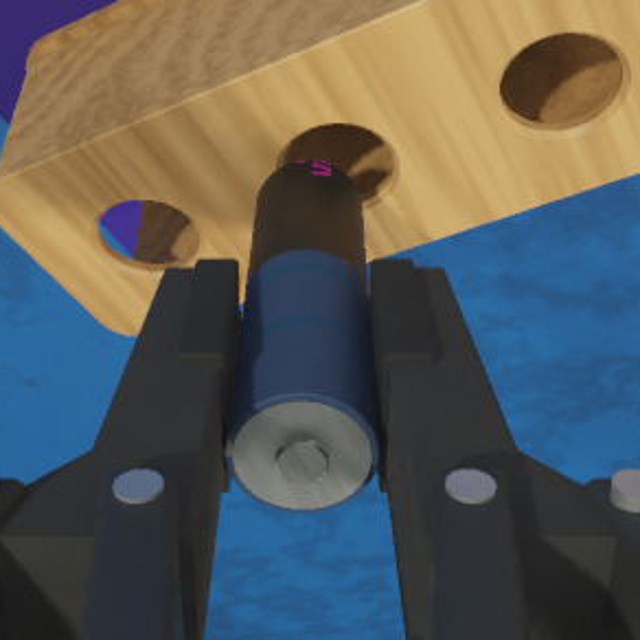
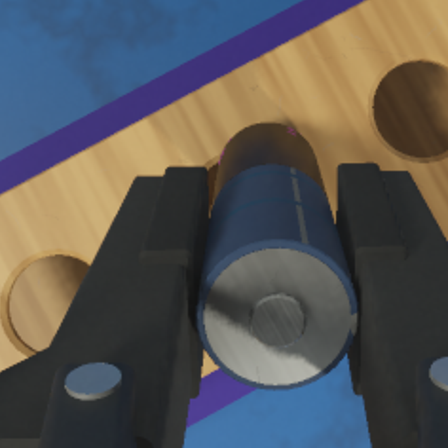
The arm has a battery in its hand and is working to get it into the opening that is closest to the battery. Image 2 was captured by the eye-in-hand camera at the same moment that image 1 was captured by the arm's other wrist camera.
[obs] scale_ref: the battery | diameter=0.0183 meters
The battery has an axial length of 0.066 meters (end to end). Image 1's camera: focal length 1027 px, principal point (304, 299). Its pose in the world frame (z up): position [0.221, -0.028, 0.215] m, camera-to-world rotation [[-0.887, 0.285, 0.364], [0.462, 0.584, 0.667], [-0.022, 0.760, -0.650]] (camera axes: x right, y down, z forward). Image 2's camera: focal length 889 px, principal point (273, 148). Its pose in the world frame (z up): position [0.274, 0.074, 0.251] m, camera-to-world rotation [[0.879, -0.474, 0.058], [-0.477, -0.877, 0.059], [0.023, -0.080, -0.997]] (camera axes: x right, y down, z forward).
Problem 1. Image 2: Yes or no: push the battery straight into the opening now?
No. Swing the battery's tail end 18° toward the top of the picture, pivoting on its tip. Move the battery 4.7 mm to the left and 6.4 mm toward the bottom of the picture. Then guide it straight in.
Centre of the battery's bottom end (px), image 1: (309, 208)
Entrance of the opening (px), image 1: (338, 171)
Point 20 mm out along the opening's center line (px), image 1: (337, 258)
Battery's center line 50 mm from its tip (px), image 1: (304, 381)
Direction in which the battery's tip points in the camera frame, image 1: [0.02, -0.52, 0.85]
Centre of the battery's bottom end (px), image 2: (267, 170)
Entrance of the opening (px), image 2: (242, 205)
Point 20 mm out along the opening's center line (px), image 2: (240, 203)
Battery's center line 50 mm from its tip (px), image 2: (274, 269)
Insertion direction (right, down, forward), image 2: [-0.02, 0.08, 1.00]
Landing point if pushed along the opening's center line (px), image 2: (267, 171)
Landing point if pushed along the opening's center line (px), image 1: (309, 197)

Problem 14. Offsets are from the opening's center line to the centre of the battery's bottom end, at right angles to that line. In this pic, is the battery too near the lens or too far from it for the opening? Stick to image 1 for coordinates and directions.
Too far
